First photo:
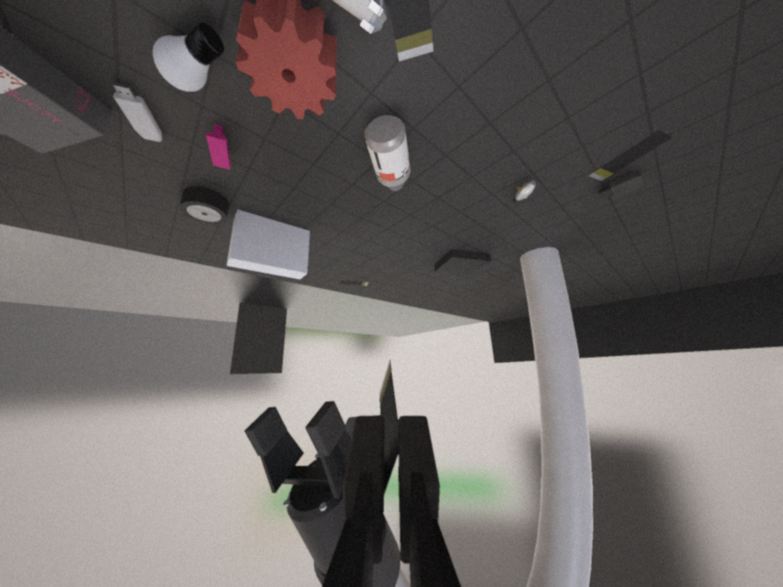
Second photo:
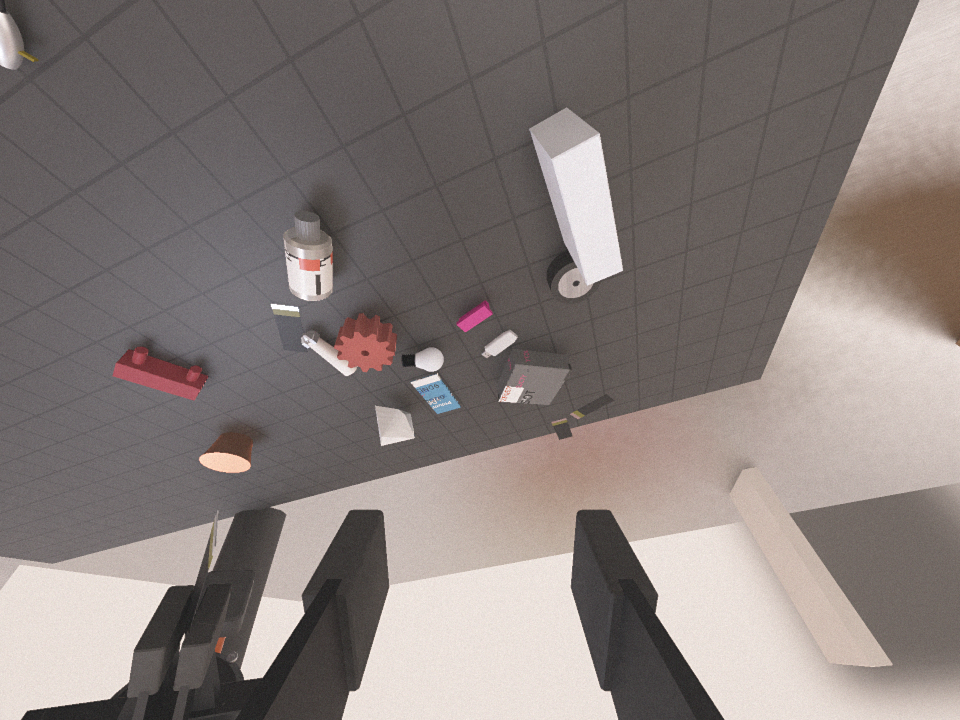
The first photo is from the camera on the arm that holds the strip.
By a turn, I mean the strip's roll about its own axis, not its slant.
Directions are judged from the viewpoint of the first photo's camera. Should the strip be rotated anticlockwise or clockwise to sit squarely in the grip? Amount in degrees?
16° anticlockwise
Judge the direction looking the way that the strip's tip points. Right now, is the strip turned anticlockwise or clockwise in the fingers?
Clockwise
